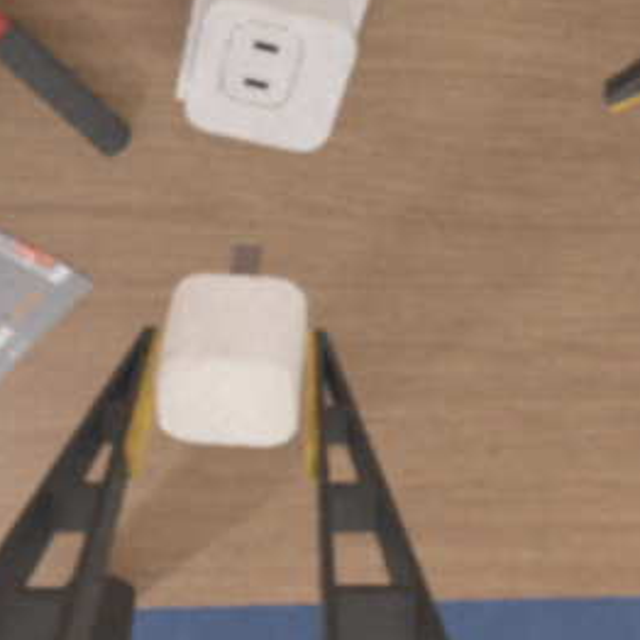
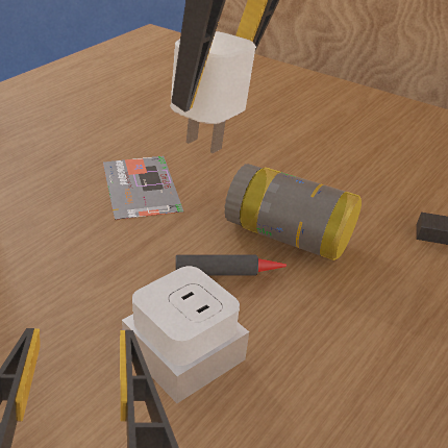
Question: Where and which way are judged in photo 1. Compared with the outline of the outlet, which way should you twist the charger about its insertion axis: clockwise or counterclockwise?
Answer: Twist it clockwise.
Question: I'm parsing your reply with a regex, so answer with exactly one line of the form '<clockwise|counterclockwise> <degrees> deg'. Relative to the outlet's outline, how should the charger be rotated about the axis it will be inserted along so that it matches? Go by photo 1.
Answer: clockwise 13 deg
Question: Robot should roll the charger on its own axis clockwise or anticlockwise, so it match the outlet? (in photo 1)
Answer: clockwise
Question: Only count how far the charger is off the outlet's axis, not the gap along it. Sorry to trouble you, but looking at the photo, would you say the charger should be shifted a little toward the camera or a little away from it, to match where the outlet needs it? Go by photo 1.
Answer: toward
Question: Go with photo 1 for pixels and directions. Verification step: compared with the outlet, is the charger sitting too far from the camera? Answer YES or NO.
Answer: YES
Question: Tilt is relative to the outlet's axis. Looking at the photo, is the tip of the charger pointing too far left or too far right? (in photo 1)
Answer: It's pointing too far right.
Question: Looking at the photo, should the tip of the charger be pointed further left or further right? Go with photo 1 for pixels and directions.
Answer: It should be pointed further left.
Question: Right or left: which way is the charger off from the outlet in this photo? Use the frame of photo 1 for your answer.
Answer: It's off to the left.
